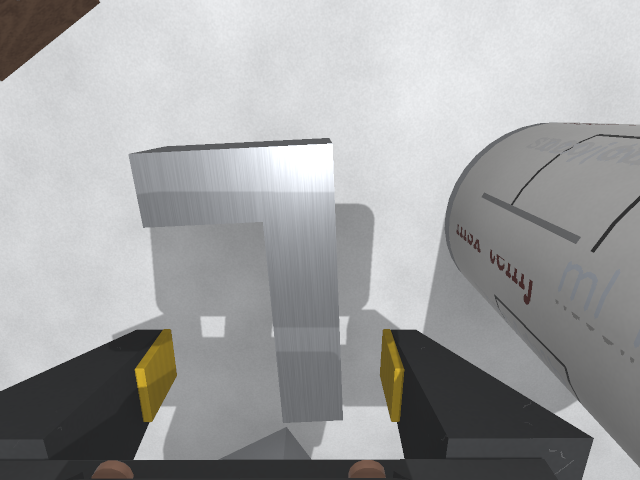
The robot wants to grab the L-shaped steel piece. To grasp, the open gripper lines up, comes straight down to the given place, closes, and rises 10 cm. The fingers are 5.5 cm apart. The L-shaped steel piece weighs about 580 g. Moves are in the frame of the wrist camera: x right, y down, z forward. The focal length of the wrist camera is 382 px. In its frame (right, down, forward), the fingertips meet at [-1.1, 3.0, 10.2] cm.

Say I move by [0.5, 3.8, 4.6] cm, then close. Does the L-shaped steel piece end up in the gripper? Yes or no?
No

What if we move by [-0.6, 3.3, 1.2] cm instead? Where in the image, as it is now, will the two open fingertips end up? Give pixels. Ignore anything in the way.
[169, 451] and [354, 450]

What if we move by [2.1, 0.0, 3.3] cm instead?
[268, 324] and [424, 325]

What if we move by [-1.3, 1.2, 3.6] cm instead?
[176, 355] and [329, 355]

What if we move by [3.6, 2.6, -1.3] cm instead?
[308, 478] and [543, 477]

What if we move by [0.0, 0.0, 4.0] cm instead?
[215, 320] and [363, 320]
